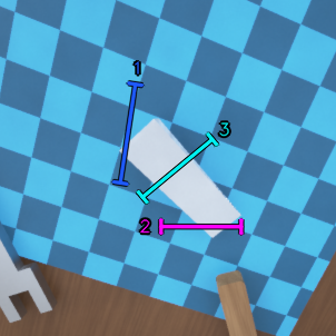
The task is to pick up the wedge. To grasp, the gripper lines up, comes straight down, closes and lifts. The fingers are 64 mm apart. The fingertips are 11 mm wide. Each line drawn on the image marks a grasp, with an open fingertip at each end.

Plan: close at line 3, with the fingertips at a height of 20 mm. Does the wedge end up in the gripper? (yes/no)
yes
